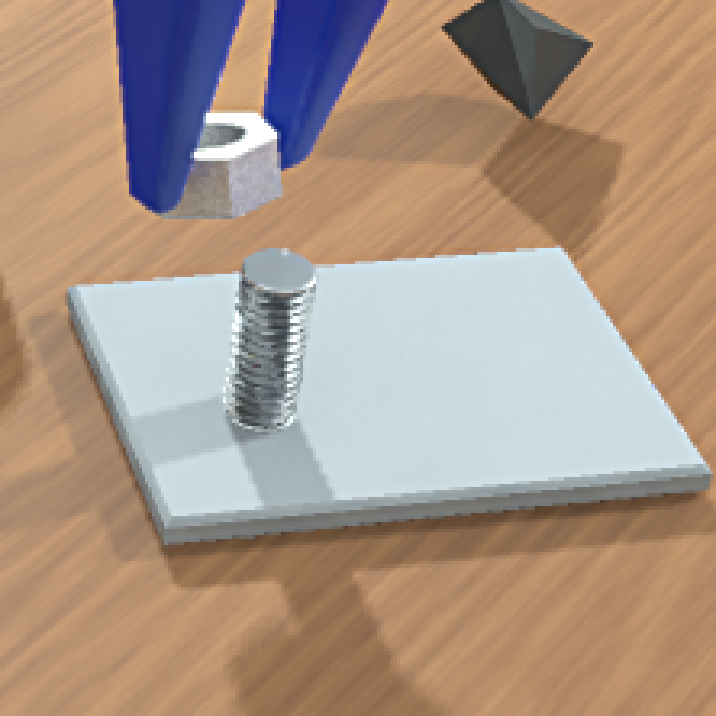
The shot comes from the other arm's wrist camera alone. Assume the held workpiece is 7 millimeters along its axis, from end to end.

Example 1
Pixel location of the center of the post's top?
x=279, y=269

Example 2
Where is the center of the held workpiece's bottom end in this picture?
x=212, y=197

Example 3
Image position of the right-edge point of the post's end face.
x=317, y=274

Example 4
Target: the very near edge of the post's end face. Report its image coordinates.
x=277, y=290

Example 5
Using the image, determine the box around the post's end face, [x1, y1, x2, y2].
[242, 247, 316, 291]

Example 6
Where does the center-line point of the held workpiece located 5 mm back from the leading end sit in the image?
x=208, y=152

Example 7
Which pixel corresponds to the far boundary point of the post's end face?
x=282, y=248

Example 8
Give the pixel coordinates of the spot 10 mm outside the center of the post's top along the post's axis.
x=291, y=188

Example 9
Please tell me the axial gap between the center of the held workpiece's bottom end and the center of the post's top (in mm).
4 mm

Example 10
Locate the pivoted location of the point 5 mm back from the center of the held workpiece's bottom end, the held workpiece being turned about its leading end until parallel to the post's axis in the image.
x=218, y=157

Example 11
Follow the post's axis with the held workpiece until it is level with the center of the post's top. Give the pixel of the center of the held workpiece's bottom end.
x=209, y=226

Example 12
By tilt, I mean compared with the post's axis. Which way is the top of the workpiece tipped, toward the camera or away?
away

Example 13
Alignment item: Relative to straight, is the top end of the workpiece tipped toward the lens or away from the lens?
The top end is tipped 12° away from the lens.

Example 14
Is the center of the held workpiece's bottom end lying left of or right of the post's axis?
left

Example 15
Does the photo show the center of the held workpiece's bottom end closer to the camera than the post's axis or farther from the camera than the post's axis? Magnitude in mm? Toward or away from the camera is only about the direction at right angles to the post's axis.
farther, 6 mm

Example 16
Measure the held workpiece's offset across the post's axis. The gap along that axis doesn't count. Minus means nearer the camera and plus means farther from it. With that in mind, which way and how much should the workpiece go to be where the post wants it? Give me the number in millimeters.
-6 mm

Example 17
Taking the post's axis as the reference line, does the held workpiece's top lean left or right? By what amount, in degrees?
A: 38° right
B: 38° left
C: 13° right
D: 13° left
D

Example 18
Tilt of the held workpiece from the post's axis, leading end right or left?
right

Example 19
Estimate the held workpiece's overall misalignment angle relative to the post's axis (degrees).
17°
